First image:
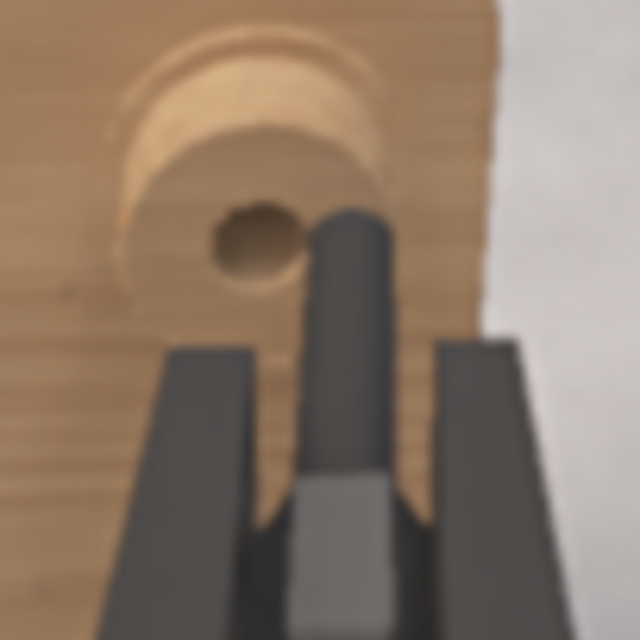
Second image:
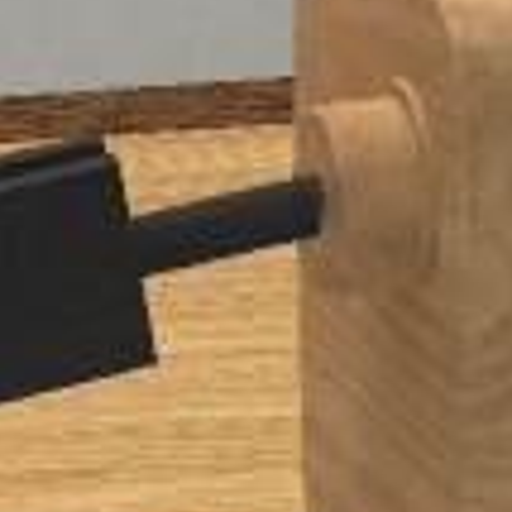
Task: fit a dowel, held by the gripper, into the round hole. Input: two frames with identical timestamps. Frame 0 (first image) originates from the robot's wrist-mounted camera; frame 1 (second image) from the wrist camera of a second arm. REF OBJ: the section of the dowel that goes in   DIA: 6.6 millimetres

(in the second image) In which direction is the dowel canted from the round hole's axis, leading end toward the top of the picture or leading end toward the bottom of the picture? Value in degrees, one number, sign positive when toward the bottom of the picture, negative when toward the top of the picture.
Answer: -7

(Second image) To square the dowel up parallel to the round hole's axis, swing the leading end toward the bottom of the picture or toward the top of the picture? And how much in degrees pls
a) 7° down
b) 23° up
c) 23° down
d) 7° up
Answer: a

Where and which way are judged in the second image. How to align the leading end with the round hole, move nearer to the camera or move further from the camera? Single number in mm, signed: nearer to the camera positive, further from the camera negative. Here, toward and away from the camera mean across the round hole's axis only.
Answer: -7

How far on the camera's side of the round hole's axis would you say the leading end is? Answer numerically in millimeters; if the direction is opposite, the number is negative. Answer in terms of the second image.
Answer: 7

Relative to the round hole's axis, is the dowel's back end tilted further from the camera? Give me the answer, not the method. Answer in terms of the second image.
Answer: Yes

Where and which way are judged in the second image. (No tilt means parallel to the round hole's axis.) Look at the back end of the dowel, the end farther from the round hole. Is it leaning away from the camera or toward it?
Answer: Away
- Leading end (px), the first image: (351, 244)
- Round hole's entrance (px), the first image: (258, 245)
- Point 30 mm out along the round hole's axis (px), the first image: (265, 576)
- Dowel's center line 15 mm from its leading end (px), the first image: (346, 415)
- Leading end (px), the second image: (312, 205)
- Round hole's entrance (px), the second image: (316, 203)
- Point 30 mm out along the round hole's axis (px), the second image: (48, 234)
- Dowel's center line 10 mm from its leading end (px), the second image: (220, 227)
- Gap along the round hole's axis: 2 mm
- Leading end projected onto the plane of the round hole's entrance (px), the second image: (332, 203)
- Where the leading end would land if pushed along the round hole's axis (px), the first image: (349, 225)

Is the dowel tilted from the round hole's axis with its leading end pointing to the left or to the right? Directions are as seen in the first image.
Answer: Right

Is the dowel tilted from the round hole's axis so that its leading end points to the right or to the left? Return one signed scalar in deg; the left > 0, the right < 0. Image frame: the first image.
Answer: -6
